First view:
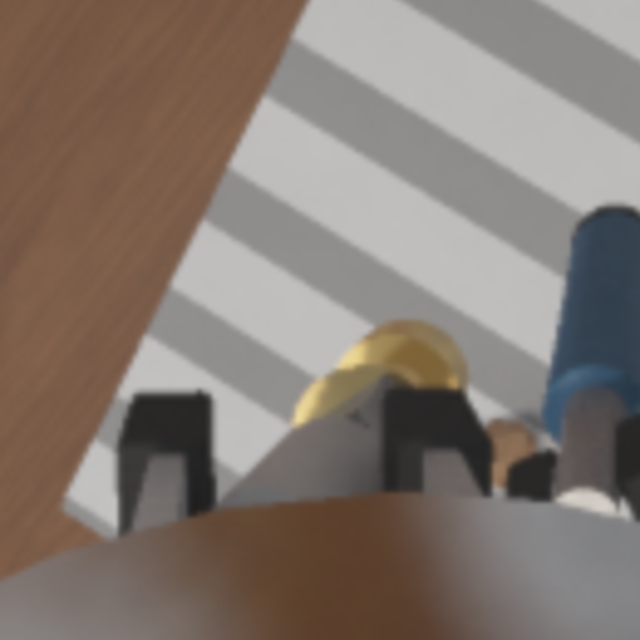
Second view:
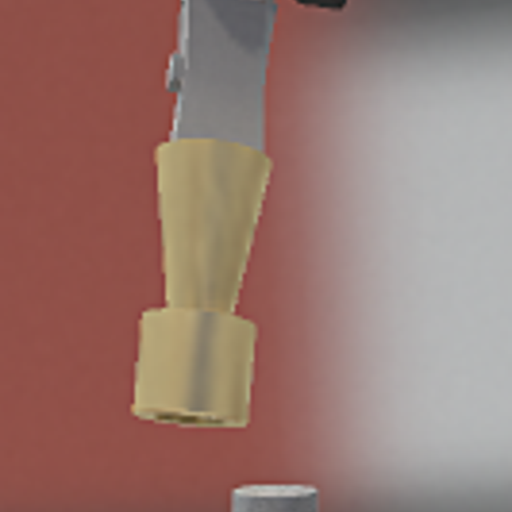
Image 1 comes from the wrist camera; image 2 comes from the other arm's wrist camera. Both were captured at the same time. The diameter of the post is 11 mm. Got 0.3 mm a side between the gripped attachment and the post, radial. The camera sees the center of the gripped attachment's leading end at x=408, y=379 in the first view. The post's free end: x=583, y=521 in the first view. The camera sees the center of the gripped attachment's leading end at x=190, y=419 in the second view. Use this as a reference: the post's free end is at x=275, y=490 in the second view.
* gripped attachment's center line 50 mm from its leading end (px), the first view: x=351, y=454
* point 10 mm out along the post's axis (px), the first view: x=580, y=552
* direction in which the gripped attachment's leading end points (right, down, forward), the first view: [0.23, -0.27, 0.93]
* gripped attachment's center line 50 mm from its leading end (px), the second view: x=219, y=96
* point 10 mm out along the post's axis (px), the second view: x=274, y=413
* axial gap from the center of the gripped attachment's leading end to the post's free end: 6.4 mm
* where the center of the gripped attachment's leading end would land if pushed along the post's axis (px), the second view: x=190, y=460
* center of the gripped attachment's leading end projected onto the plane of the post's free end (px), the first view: x=414, y=362
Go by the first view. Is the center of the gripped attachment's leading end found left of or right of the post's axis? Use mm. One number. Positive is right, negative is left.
-30.2
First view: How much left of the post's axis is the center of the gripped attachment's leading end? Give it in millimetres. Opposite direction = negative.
30.2
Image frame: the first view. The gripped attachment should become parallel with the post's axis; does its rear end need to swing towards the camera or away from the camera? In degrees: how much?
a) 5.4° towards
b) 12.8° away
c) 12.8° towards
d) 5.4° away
b
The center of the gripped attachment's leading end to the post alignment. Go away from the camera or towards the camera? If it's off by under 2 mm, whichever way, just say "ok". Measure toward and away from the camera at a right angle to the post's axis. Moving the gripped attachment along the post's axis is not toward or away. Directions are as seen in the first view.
away
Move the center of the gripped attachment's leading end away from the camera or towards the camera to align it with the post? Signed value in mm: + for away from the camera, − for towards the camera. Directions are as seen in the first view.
20.3
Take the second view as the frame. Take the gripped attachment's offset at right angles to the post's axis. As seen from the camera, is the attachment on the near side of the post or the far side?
far
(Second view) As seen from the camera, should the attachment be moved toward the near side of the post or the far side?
near
